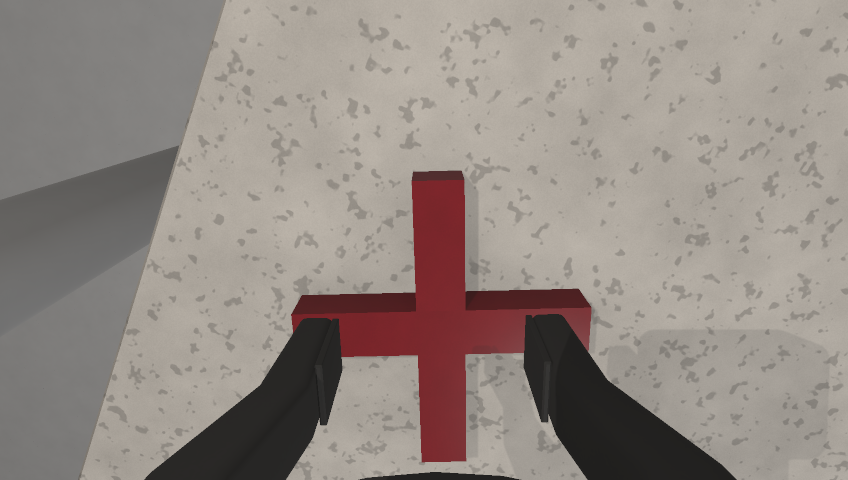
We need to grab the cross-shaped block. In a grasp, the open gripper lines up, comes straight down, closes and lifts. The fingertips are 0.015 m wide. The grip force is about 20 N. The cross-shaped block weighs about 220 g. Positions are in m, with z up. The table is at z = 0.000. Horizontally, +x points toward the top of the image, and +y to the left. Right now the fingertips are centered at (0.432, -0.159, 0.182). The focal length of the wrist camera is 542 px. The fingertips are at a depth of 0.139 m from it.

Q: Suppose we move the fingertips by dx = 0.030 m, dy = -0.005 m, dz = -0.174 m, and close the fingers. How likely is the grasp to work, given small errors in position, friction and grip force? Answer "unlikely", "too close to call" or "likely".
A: unlikely

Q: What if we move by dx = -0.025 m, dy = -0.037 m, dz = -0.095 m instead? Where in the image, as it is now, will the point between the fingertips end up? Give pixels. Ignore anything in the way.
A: (513, 290)

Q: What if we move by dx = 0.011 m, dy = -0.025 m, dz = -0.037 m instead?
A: (512, 256)
